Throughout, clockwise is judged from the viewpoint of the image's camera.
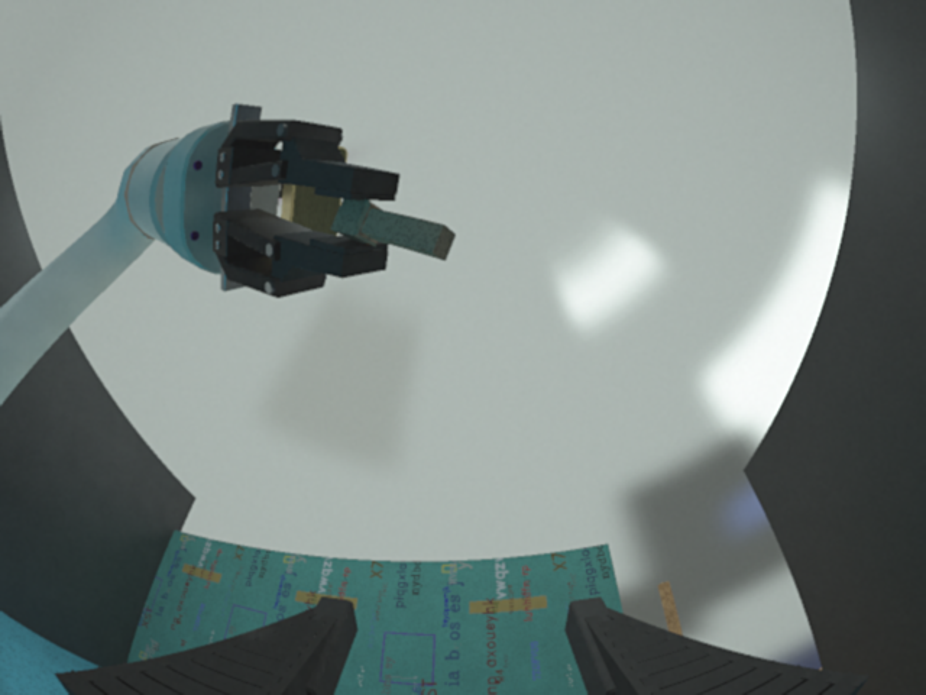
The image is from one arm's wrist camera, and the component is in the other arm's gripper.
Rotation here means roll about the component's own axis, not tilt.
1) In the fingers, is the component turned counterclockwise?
no

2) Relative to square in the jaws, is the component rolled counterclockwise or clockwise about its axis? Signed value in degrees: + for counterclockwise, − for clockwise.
-22
